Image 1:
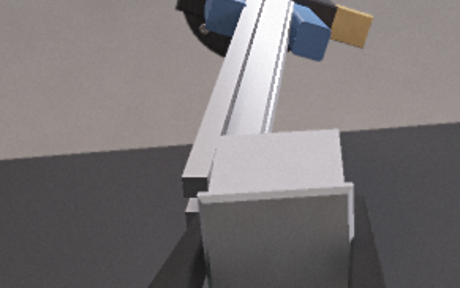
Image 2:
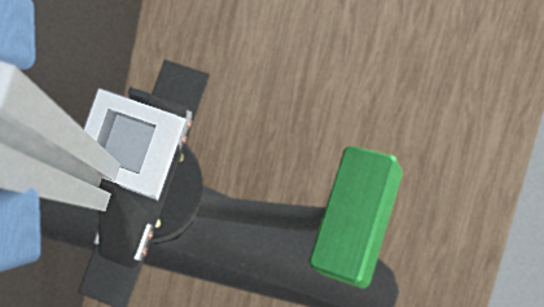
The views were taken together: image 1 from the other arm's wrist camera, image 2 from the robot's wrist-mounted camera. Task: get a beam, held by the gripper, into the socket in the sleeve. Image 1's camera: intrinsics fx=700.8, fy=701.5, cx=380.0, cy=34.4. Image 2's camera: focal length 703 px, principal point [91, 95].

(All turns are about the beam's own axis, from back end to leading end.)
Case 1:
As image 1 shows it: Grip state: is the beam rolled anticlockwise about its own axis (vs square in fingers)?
yes
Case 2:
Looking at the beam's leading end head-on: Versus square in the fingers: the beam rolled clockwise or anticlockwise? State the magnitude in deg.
20° anticlockwise
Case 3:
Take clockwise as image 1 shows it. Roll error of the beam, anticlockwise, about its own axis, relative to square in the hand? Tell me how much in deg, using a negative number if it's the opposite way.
20
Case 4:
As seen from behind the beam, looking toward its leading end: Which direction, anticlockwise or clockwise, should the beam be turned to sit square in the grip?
anticlockwise
